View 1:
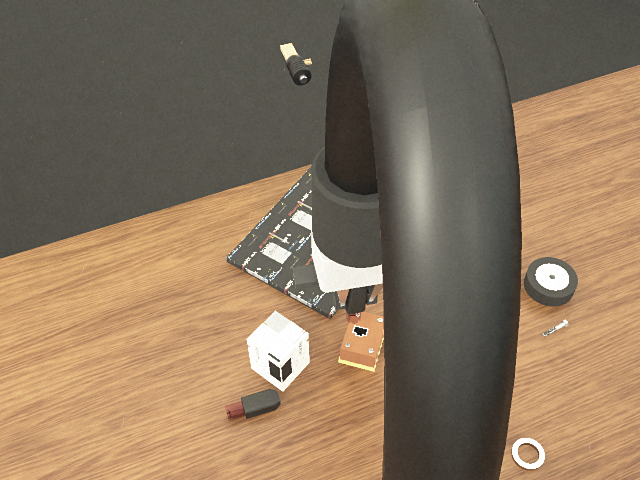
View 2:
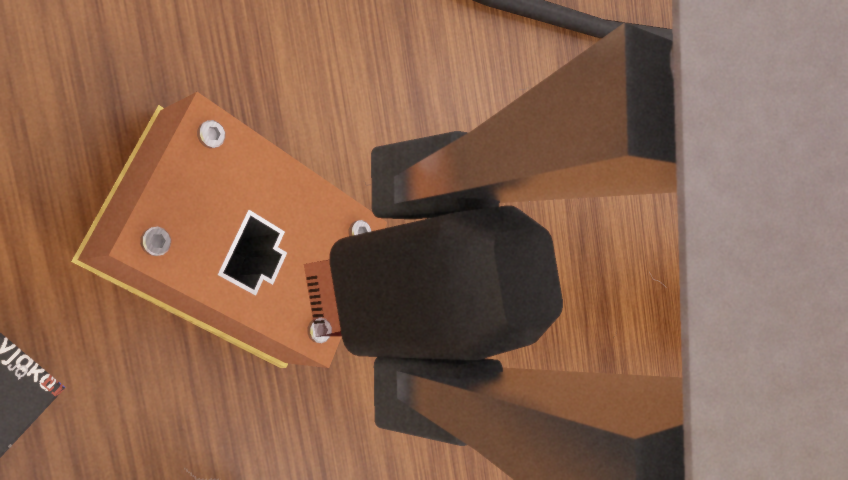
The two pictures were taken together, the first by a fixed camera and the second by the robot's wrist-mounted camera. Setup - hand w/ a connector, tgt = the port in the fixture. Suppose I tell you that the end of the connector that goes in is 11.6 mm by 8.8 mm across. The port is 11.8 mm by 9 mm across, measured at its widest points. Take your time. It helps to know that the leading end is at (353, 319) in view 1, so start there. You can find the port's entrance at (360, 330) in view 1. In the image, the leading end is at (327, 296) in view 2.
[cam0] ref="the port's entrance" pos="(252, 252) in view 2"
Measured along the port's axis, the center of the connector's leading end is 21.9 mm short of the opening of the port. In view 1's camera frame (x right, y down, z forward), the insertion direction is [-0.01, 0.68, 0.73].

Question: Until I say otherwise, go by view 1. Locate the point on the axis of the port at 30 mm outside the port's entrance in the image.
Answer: (362, 310)

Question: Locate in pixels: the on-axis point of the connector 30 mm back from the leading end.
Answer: (355, 296)

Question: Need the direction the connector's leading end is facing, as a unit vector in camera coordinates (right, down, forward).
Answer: [-0.04, 0.74, 0.67]

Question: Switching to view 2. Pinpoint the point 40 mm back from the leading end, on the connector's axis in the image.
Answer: (487, 280)

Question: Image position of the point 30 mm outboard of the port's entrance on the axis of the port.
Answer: (345, 242)

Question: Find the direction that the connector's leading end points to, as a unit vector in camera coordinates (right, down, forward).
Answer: [-0.58, 0.11, 0.81]

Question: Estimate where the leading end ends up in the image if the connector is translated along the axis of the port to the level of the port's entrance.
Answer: (261, 297)

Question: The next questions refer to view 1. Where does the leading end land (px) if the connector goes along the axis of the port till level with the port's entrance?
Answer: (352, 333)

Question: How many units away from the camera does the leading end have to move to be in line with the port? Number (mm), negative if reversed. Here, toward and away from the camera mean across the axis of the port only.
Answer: 4

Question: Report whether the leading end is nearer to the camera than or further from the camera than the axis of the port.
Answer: Nearer

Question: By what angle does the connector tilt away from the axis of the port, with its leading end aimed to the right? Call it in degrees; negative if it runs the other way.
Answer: -1

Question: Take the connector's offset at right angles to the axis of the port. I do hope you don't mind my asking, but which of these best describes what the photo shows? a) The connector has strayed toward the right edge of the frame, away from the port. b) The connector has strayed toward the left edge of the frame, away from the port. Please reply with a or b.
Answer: b

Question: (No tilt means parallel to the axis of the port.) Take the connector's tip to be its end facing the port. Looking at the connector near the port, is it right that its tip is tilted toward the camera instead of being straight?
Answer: Yes

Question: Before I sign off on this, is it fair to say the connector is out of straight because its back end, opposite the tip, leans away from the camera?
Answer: Yes

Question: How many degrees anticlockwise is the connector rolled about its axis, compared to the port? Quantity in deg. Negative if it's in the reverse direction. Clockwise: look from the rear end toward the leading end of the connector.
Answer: 36

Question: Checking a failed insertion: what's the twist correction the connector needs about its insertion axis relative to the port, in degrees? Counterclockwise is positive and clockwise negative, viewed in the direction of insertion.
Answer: -36°

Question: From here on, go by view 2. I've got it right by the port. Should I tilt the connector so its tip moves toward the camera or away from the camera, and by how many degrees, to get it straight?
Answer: Tip toward the camera, 5°

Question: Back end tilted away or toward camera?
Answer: toward
